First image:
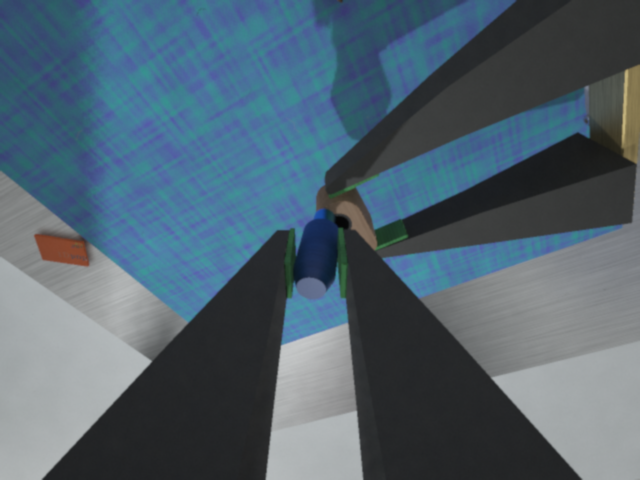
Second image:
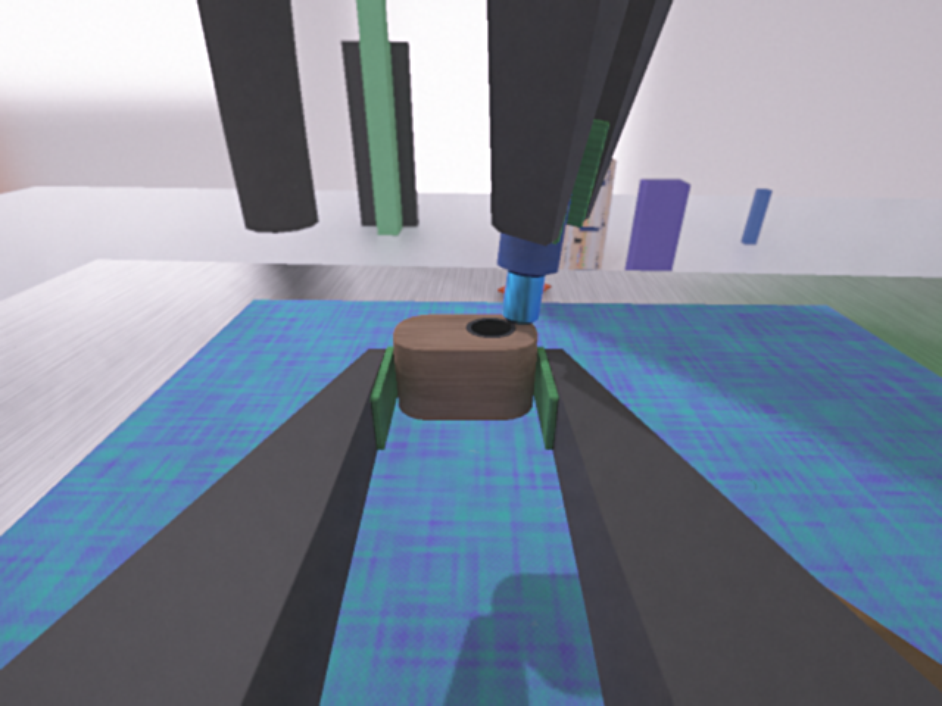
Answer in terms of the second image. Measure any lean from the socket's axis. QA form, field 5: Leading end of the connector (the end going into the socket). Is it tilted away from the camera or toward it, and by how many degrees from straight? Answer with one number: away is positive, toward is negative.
-5°
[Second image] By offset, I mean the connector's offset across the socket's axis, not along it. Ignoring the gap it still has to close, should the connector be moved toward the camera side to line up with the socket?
Yes
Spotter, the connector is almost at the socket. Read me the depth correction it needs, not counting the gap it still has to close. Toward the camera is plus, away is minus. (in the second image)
+3.5 mm
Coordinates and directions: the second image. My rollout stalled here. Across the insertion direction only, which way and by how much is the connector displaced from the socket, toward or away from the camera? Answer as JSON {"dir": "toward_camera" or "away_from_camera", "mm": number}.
{"dir": "away_from_camera", "mm": 3.5}
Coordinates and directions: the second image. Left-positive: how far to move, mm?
7.2 mm
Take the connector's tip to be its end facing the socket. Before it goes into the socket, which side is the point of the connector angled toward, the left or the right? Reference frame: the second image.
It's angled toward the left.
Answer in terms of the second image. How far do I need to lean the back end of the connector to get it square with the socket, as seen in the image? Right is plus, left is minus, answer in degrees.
-5°
